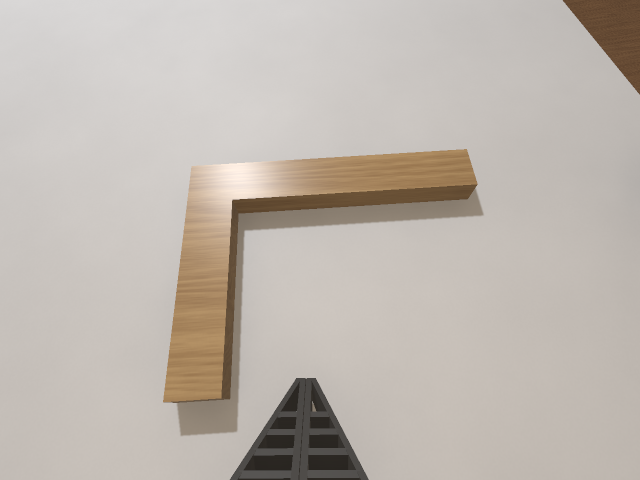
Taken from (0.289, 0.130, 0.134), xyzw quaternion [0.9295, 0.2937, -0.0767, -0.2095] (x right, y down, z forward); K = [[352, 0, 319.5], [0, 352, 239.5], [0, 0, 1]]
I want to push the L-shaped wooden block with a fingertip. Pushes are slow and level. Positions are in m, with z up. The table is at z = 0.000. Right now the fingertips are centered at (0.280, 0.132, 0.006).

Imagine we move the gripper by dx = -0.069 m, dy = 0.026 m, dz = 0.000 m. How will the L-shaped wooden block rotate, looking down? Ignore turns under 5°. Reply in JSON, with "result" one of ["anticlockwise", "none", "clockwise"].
{"result": "clockwise"}
